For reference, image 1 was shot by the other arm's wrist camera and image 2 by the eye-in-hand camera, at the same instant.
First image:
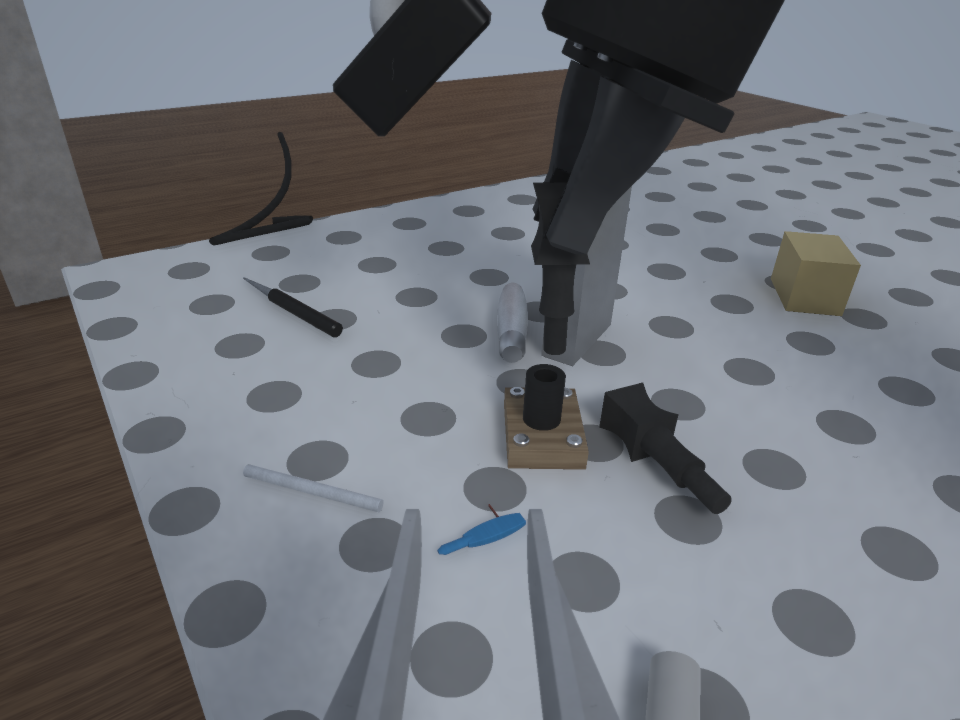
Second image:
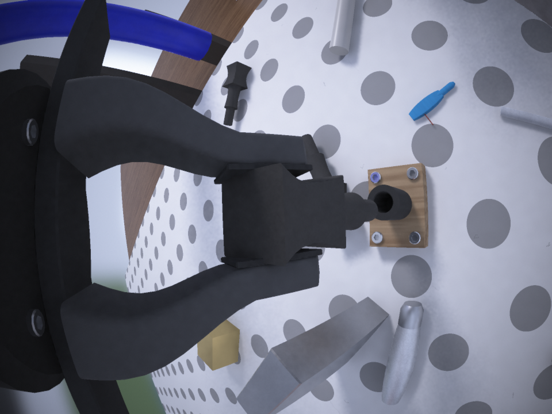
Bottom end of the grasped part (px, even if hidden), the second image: [368, 210]
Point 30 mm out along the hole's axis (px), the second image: [354, 198]
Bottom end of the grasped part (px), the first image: [554, 349]
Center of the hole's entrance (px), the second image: [382, 202]
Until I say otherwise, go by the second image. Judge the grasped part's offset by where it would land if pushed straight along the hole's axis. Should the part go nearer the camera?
Yes
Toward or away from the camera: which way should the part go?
Toward the camera
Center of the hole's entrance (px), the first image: [545, 374]
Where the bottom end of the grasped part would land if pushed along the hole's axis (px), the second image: [377, 210]
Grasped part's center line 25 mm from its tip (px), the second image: [342, 211]
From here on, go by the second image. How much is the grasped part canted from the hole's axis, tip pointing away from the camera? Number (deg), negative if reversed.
2
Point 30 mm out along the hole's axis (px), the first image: [551, 313]
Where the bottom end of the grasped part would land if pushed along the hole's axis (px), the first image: [552, 370]
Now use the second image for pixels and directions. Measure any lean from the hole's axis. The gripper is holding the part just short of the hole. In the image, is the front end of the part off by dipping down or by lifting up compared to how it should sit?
up
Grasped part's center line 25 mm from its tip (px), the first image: [557, 296]
